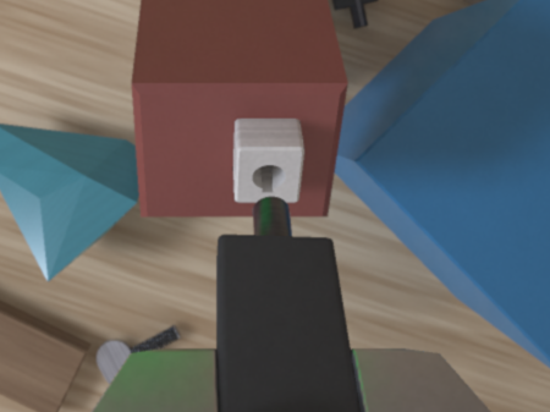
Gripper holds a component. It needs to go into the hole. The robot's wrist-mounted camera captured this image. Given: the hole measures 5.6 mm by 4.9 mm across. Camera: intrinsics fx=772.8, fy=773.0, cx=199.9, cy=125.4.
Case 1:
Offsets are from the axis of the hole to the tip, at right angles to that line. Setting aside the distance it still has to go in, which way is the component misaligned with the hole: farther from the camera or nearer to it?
Nearer
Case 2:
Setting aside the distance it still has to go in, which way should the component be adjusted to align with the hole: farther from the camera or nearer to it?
Farther
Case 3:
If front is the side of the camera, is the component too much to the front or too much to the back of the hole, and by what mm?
Too much to the front, 12.0 mm.
